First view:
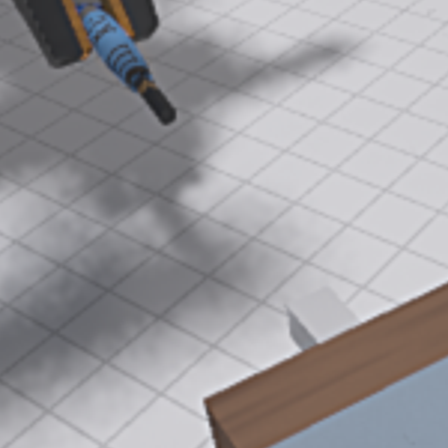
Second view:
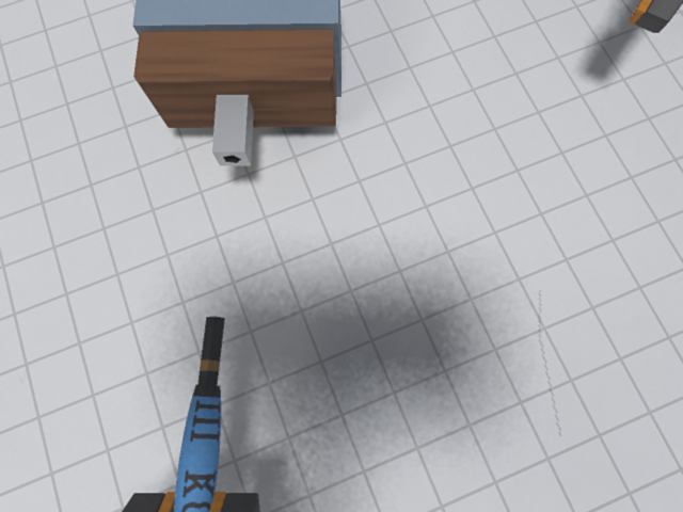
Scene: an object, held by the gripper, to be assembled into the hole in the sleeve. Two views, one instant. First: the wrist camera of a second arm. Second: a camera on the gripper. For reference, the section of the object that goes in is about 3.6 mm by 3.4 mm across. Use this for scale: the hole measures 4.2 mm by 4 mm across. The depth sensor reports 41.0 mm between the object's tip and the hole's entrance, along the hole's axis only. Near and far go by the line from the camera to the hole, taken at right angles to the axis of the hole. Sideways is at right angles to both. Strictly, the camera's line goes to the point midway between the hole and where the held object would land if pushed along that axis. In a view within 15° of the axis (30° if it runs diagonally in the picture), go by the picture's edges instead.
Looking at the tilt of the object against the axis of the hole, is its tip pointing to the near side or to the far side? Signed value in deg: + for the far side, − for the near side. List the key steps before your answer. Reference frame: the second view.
Tip at (216, 317)
30 mm back along its center line: (195, 489)
If it were straight, that would be at (204, 488)
The difference has a component of 0.4 px to the near side
At about 0.85 px/mm, that's 0.4 / 0.85 = 0.5 mm
Its tail end leans asin(0.5 / 30) = 1° that way, so its tip points to the far side
Final answer: +1
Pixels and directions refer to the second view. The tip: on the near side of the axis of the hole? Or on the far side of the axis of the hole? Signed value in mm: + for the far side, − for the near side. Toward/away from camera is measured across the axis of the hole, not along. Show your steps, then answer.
The second view: tip at (216, 317), hole at (232, 159)
The first view: tip at (167, 117), hole at (309, 311)
Let g be the gap along the axis, d the offset away from the second view's camera, and s the offset to the right in the second view
s ≈ -1.1 mm
In the second view it looks 30.0 mm out along the axis: 0.9 g + 0.43 d = 30.0
In the first view it looks 41.3 mm out along the axis: 0.76 g - 0.65 d + 0.11 s = 41.3
Solving: g = 40.9 mm, d = -15.9 mm
Final answer: -15.9
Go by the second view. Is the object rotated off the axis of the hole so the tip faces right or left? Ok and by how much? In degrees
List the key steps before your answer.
Tip at (216, 317)
30 mm back along its center line: (195, 489)
If it were straight, that would be at (204, 488)
The difference has a component of 9.1 px left
At about 5.96 px/mm, that's 9.1 / 5.96 = 1.5 mm
Its tail end leans asin(1.5 / 30) = 3° that way, so its tip points right
Final answer: right, 3°
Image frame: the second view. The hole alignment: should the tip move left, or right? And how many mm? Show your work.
Tip at (216, 317), hole at (232, 159)
Gap along the axis ≈ 41.0 mm
Pushed straight in, it lands at (229, 125)
Its miss has a component of 4.9 px left
Scale that way ≈ 4.54 px/mm
Offset = 4.9 / 4.54 = 1.1 mm
Final answer: right, 1.1 mm
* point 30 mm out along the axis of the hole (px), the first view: (225, 215)
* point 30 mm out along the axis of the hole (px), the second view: (224, 280)
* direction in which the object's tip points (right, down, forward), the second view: [0.04, -0.95, 0.30]
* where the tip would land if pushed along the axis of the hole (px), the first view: (281, 241)
